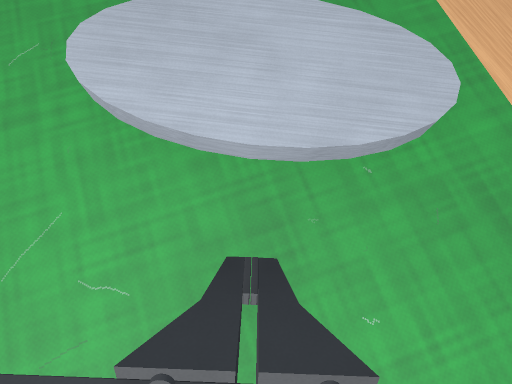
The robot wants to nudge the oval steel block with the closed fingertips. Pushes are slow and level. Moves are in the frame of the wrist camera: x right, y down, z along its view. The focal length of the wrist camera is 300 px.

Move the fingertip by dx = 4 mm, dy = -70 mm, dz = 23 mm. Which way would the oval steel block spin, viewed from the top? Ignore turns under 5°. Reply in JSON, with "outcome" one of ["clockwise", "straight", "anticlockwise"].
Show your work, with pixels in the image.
The push goes from (251, 261) to (260, 100).
In the image, it goes mostly up.
The center of mass is at (260, 71).
The push's line passes through the center of mass.
Pushing up, through the center of mass, slides it with almost no turn.
Answer: {"outcome": "straight"}

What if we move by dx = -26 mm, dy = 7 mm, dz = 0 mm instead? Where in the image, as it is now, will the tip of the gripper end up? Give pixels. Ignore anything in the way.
(183, 278)

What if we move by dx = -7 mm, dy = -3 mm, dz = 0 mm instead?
(234, 252)

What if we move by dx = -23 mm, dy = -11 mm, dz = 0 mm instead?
(191, 233)
